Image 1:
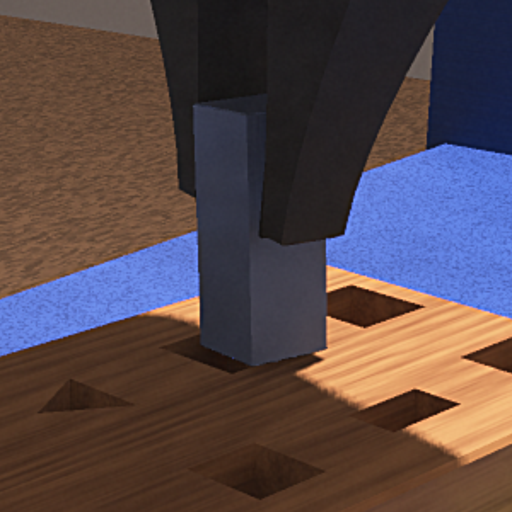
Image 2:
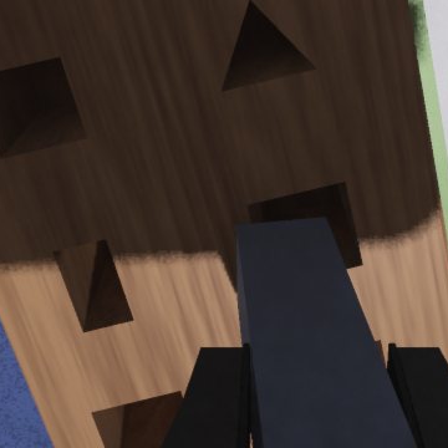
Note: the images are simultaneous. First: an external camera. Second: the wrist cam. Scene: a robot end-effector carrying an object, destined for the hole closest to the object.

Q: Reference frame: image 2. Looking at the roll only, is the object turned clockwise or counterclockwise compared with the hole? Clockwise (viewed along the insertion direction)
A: clockwise

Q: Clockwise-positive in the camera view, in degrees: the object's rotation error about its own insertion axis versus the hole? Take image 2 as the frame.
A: 12.6°

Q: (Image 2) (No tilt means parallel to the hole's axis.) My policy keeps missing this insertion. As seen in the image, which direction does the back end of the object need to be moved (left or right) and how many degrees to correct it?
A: Left, 4.3 degrees

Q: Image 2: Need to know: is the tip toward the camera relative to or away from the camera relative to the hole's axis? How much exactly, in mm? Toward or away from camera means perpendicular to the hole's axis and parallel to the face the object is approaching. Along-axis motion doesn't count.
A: away, 3.3 mm

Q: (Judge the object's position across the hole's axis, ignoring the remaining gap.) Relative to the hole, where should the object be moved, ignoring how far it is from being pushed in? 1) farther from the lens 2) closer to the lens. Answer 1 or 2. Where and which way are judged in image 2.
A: 2

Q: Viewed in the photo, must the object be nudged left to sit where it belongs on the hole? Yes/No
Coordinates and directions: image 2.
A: No
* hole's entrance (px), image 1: (229, 348)
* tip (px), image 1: (263, 348)
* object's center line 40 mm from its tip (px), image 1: (259, 130)
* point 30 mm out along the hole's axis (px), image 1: (234, 189)
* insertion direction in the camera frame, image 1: [-0.01, 0.94, 0.34]
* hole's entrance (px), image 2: (306, 235)
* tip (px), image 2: (281, 259)
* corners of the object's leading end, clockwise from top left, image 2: (235, 224), (325, 215), (323, 292), (237, 302)
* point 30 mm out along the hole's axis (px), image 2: (337, 389)
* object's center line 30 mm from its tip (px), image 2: (318, 418)
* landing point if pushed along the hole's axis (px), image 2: (280, 256)
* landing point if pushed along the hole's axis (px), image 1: (263, 352)
